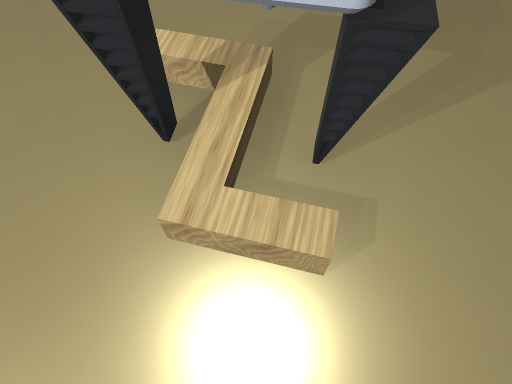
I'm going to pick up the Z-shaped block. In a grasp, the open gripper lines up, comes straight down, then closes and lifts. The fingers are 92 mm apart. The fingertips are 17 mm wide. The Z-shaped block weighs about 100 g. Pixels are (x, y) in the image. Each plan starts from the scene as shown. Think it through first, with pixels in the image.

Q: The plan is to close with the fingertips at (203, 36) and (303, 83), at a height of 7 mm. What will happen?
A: Way in: clear.
The fingers overlap it by 16 mm from their tips.
They meet a corner or a slope.
That's too steep for friction to hold.
Answer: It slips out as the fingers close.

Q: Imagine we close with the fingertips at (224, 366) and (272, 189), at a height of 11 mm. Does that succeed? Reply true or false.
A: Way in: clear.
The fingers overlap it by 12 mm from their tips.
Width at the pads: 27 mm
Once gripped, the pads press on it head-on.
Weight: about 100 g
Center of mass: (226, 131), 70 mm horizontally from the middle of where it's gripped
The pads can hold that.
Answer: true
